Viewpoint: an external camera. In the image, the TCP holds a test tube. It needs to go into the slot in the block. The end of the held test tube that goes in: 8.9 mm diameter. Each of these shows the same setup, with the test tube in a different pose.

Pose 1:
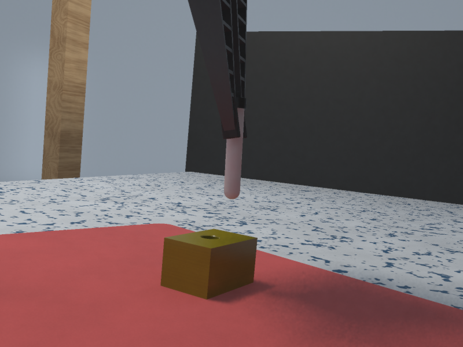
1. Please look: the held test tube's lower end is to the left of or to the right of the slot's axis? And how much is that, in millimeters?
Right, 10.1 mm
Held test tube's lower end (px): x=231, y=199
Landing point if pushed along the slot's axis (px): x=228, y=239
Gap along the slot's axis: 22.6 mm

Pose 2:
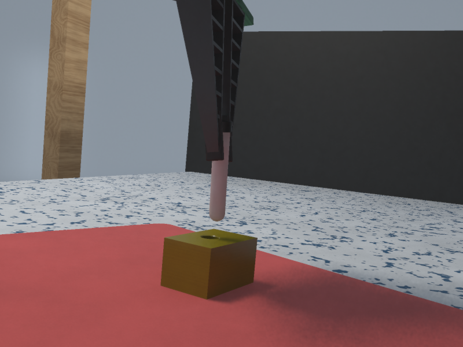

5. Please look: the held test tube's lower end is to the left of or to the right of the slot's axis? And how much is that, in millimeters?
Right, 2.9 mm
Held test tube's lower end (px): x=216, y=221
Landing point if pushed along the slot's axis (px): x=215, y=237
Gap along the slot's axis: 9.5 mm
